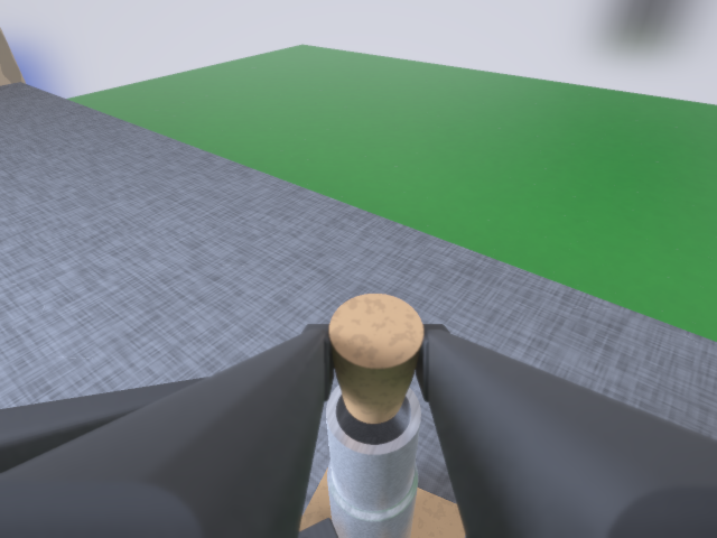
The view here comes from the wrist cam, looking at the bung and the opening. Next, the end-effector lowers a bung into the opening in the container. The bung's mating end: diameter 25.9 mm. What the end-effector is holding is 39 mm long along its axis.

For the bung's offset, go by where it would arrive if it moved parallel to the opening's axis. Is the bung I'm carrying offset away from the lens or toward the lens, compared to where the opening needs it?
It's offset away from the lens.

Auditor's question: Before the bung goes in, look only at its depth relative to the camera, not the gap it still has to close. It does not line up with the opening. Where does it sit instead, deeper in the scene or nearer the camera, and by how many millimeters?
Deeper in the scene, 4 mm

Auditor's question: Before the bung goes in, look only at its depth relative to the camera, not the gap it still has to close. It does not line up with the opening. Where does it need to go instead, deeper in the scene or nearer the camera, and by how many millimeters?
Nearer the camera, 4 mm

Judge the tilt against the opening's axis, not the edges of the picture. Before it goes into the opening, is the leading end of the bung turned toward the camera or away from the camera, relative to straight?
away

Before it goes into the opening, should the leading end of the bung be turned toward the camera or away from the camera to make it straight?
toward
